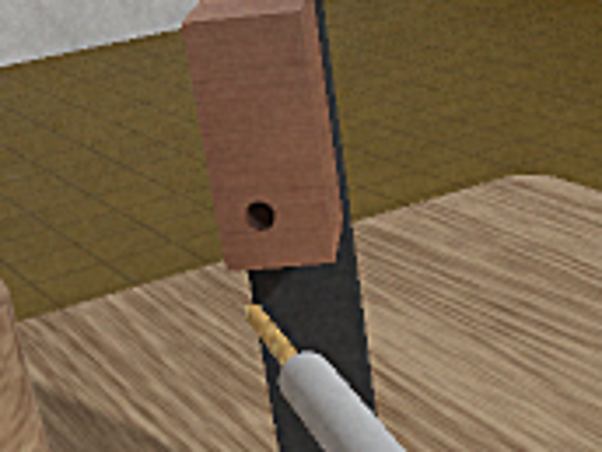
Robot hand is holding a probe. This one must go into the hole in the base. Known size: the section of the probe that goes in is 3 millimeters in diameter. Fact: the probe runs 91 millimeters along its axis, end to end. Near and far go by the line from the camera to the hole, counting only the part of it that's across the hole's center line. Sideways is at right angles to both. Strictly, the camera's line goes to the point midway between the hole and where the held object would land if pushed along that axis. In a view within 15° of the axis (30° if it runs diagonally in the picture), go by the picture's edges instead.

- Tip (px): (246, 305)
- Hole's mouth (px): (260, 216)
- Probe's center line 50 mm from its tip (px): (337, 418)
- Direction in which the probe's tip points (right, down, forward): [-0.36, -0.40, 0.85]
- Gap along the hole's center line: 27.5 mm
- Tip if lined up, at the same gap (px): (240, 271)
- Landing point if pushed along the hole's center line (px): (265, 247)

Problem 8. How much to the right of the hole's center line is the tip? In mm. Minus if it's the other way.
2.7

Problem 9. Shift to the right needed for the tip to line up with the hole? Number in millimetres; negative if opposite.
-2.7

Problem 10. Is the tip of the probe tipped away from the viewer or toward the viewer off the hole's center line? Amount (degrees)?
Away, 12°

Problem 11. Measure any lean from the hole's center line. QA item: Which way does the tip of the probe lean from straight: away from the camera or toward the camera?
The tip leans 12° away from the camera.

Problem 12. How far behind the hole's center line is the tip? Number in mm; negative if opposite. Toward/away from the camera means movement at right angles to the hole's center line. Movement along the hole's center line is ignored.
5.3

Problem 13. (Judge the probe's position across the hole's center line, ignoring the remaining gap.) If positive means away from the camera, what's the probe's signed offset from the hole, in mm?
+5.3 mm

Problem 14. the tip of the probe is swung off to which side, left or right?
left
